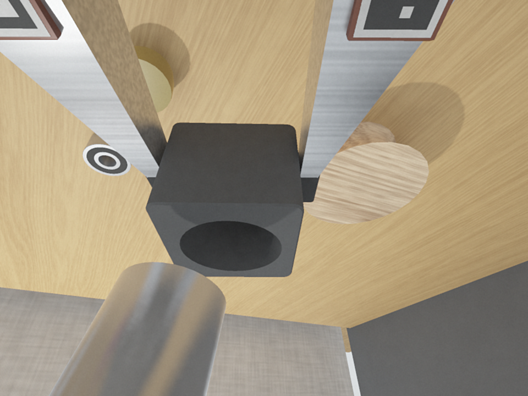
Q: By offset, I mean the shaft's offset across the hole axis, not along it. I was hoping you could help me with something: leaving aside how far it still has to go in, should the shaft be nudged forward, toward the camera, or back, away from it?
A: back

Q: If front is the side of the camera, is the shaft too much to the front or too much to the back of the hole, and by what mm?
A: Too much to the front, 6.8 mm.

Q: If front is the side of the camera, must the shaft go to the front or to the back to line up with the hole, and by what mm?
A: To the back, 6.8 mm.

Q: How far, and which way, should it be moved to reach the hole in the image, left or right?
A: 15.7 mm right

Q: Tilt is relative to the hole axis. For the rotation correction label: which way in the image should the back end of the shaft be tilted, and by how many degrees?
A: Right, 8.0°

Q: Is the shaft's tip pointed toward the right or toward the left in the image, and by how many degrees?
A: Toward the right, 8.0°

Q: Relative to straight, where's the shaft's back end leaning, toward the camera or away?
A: It's leaning toward the camera.

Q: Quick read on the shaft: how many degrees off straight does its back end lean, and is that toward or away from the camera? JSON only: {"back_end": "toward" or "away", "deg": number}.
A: {"back_end": "toward", "deg": 10.4}

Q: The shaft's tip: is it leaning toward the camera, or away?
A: away
